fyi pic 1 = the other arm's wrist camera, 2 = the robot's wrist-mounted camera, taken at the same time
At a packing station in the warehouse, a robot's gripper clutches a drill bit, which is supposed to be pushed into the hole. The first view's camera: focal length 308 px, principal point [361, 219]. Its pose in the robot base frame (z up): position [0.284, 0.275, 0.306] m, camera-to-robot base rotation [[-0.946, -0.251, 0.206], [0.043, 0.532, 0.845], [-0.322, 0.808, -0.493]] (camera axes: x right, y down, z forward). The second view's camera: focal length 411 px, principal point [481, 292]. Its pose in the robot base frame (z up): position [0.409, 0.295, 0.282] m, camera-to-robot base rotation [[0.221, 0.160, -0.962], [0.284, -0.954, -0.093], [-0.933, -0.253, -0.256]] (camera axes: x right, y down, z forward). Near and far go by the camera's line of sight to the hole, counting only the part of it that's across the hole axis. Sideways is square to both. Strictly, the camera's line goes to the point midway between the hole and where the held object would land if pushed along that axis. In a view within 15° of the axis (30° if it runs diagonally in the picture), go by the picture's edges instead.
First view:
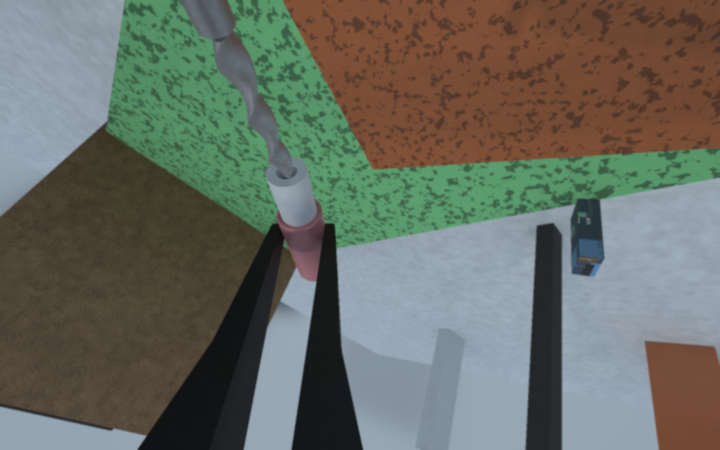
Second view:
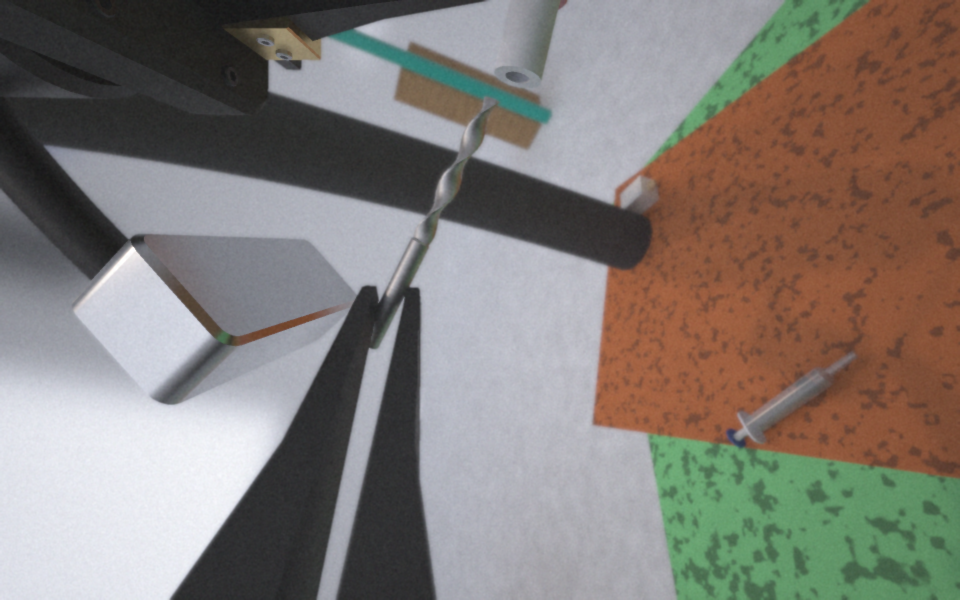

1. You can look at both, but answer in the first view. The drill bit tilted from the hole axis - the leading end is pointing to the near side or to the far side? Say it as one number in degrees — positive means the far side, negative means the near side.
15
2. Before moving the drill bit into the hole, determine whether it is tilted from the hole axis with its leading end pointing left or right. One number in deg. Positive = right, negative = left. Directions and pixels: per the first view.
4
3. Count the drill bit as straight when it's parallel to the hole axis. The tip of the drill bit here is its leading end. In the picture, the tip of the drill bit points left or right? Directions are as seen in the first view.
right
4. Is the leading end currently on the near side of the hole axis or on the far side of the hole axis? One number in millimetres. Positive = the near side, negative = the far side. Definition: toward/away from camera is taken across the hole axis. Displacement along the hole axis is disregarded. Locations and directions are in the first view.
5
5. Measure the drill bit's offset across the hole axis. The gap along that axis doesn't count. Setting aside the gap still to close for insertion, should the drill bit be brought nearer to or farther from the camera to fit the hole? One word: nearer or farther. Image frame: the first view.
farther
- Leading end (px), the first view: [285, 170]
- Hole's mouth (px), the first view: [286, 171]
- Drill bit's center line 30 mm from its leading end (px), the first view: [231, 57]
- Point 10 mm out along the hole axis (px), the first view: [276, 138]
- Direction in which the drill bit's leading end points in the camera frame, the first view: [0.01, 0.35, 0.94]
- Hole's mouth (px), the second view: [517, 77]
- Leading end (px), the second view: [491, 99]
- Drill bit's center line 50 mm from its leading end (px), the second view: [390, 301]
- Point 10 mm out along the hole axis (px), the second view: [506, 125]
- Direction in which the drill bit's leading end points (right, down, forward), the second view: [0.47, -0.87, -0.14]
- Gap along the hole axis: 5 mm
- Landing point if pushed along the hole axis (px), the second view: [497, 76]
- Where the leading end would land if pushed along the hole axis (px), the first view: [289, 184]
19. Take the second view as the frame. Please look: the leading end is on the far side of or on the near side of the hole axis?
Far side
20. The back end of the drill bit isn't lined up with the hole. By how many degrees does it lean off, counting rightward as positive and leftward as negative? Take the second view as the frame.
-15°
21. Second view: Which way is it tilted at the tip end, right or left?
right
